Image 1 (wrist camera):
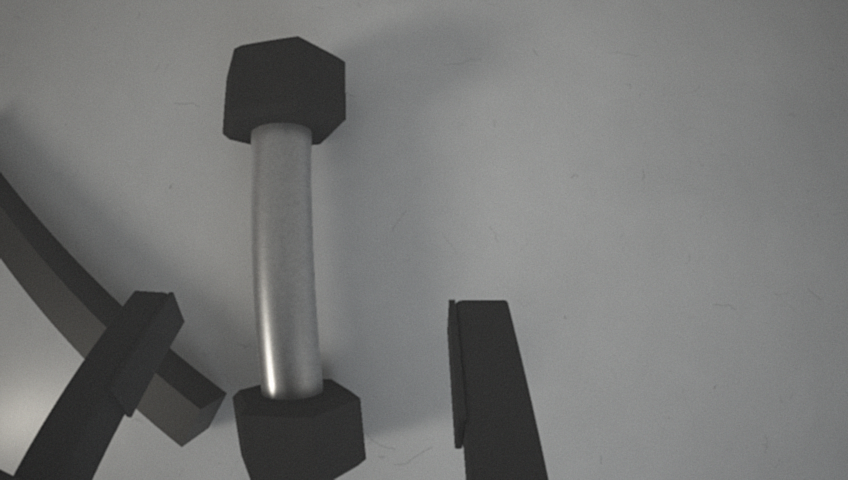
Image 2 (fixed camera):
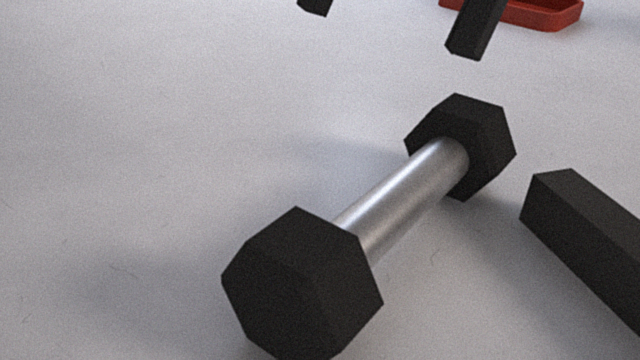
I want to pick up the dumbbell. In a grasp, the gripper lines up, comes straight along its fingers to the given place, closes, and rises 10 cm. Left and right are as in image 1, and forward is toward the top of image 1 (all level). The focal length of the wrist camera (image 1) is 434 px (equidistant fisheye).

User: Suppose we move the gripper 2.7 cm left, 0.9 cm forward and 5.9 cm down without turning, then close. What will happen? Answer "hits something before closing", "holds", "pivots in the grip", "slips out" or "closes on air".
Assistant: slips out
